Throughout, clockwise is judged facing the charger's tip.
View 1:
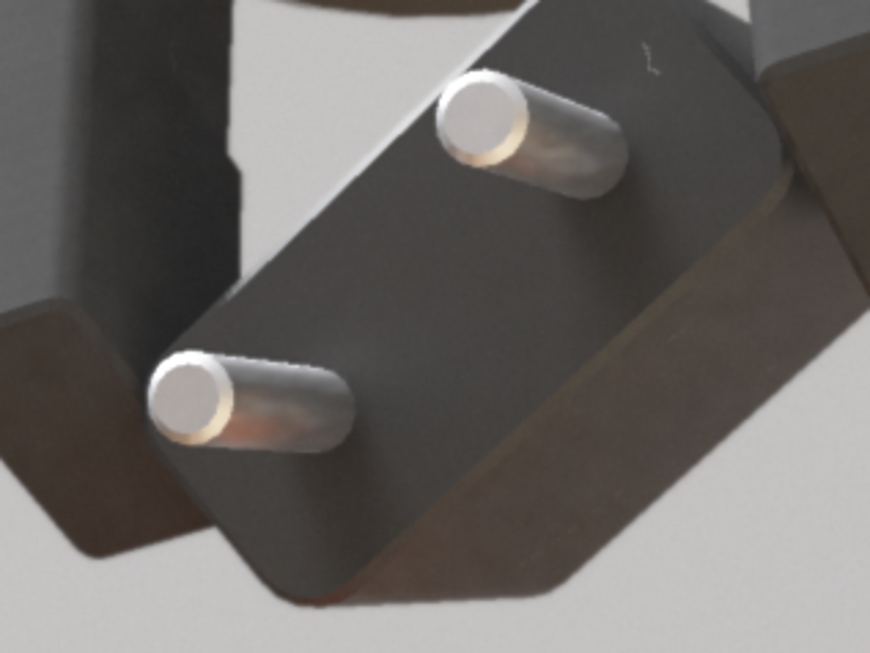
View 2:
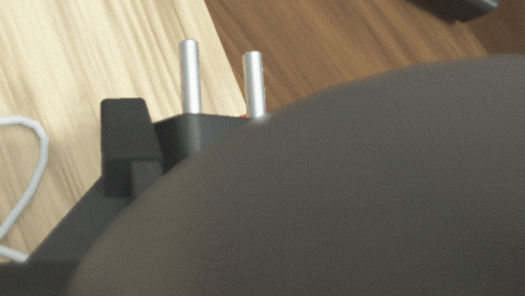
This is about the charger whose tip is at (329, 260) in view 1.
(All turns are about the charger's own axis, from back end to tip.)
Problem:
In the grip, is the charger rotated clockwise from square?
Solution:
no
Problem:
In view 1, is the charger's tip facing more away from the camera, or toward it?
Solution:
toward
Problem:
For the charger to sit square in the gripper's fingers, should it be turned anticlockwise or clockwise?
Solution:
clockwise
